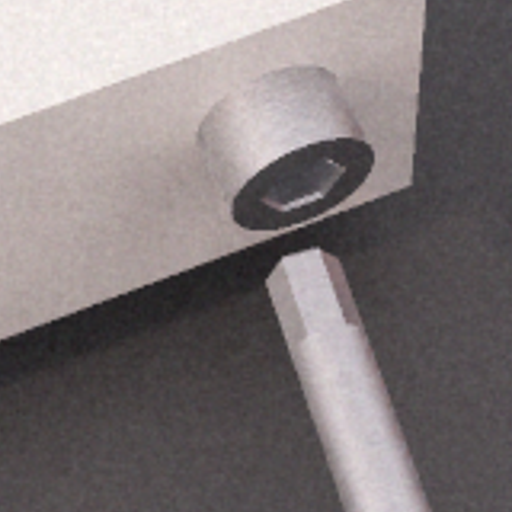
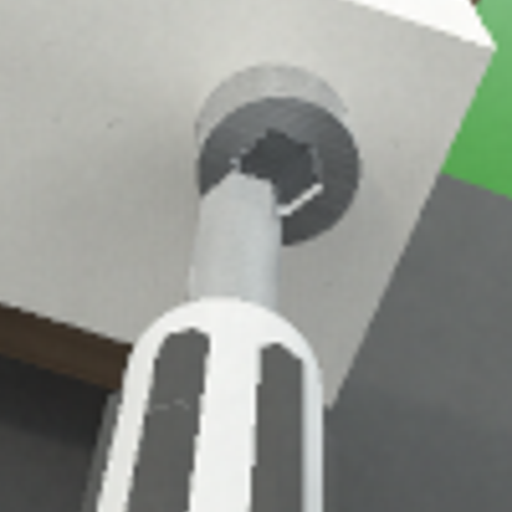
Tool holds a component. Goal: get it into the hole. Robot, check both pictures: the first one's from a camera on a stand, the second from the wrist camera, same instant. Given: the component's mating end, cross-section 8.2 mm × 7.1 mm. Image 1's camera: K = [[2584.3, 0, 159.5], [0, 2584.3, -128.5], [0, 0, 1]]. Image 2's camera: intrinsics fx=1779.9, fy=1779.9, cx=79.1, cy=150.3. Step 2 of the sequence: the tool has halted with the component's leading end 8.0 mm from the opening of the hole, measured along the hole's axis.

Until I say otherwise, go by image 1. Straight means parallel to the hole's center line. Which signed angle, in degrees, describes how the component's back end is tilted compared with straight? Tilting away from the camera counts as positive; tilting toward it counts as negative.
-4°
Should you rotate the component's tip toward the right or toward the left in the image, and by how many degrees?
Toward the left, 5°
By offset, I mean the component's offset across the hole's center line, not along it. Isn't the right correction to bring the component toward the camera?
Yes
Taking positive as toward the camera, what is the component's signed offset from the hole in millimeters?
-0.9 mm
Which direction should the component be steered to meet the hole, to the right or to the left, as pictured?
It should be steered to the right.
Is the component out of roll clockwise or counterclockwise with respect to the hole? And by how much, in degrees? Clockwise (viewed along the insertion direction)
counterclockwise, 3 deg
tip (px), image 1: x=300, y=266
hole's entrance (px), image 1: x=303, y=185
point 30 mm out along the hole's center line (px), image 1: x=421, y=424
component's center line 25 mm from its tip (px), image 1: x=374, y=474
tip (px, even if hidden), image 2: x=242, y=207
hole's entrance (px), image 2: x=278, y=172
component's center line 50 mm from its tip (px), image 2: x=218, y=434
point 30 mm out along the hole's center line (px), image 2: x=301, y=306
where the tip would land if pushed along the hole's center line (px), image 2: x=238, y=175
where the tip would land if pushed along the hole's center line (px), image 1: x=271, y=204
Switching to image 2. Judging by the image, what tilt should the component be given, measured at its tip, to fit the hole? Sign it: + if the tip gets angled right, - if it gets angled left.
-4°
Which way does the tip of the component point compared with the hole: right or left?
Right
